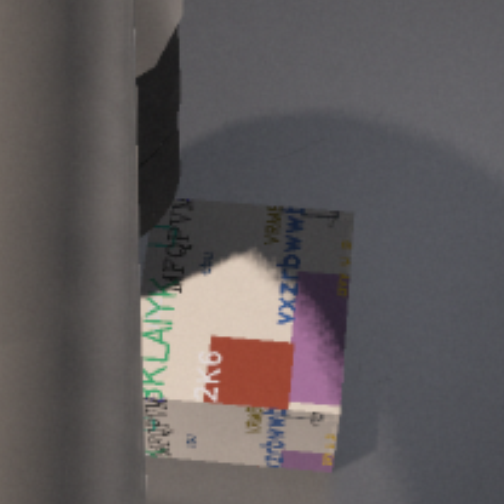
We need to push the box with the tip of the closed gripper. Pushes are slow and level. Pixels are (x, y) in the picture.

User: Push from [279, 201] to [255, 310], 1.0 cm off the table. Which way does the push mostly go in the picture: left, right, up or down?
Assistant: down

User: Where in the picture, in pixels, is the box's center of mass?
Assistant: [242, 333]

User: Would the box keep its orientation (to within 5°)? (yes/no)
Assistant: yes
